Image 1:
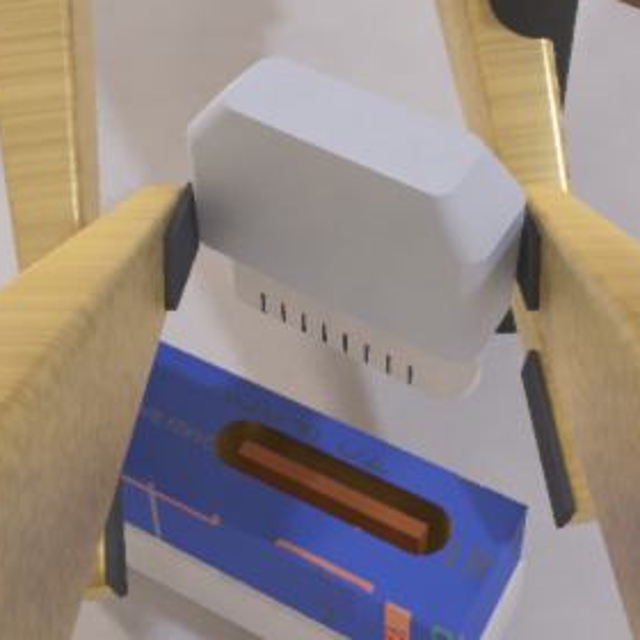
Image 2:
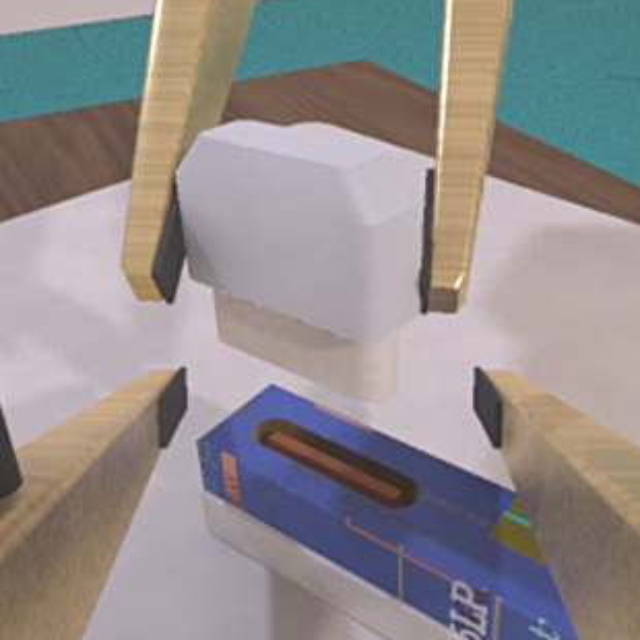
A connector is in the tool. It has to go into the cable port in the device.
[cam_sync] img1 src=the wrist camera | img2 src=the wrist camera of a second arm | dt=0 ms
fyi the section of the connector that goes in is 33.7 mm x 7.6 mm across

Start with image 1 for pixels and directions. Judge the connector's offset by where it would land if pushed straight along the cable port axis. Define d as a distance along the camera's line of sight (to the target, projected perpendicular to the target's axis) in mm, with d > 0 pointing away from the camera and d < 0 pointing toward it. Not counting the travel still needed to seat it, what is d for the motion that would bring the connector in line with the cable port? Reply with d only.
-4.9
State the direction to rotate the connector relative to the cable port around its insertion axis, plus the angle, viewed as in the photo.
counterclockwise, 2°
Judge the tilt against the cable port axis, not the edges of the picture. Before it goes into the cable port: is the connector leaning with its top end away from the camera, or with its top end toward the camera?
toward
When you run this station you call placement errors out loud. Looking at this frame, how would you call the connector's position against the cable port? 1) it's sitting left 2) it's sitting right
2
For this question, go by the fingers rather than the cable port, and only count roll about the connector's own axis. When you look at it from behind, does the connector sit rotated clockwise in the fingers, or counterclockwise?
clockwise
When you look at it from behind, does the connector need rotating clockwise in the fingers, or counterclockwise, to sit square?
counterclockwise
